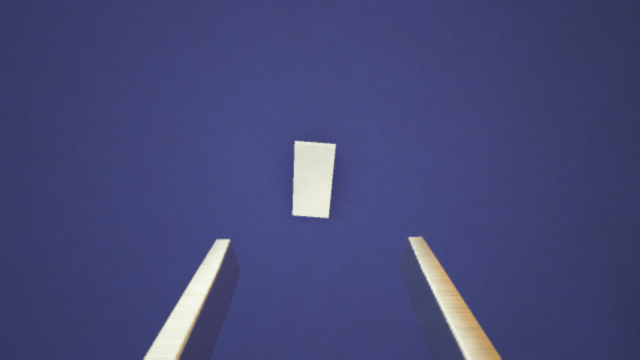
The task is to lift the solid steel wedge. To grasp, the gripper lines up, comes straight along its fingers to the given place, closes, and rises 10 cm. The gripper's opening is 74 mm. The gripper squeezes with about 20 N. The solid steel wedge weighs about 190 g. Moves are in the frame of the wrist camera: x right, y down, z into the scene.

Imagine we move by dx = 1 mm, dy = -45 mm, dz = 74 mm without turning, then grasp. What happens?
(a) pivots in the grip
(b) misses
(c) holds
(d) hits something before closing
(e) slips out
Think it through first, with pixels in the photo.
Open fingertips: (271, 165) and (370, 163)
Their height above the table: 13 mm
Way in: clear.
The fingers overlap it by 10 mm from their tips.
Width at the pads: 28 mm
Once gripped, the pads press on it head-on.
Weight: about 190 g
Center of mass: (313, 172)
The pads can hold that.
Answer: c
